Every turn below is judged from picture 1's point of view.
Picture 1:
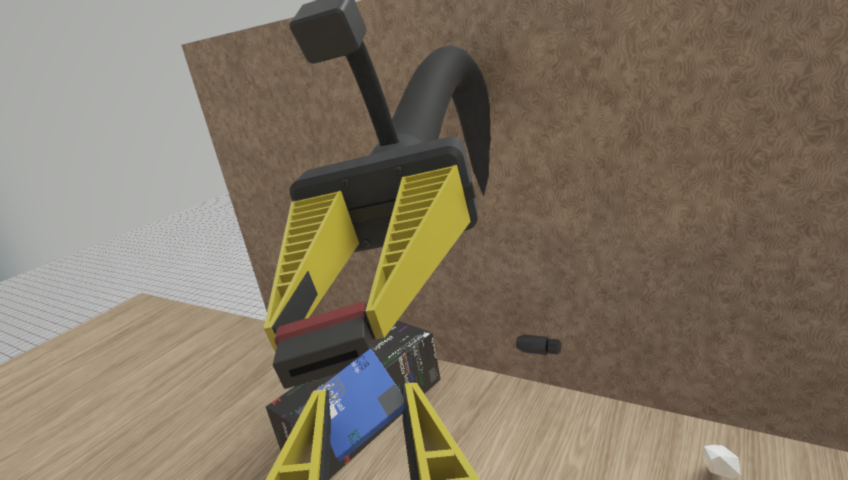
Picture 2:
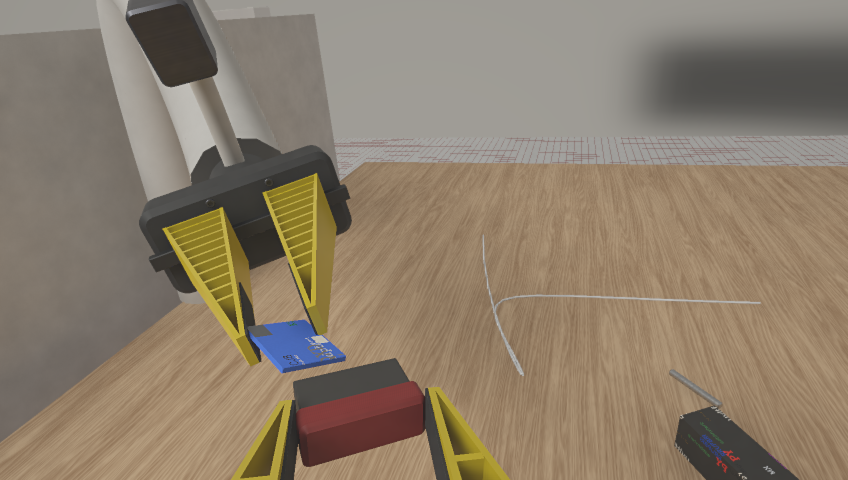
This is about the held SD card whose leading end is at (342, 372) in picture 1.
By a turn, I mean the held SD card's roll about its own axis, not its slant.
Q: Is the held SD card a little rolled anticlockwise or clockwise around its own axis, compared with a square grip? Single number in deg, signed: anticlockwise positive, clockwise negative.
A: +29.8
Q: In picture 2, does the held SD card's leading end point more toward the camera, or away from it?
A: Toward
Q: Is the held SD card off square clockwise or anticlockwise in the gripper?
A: Anticlockwise
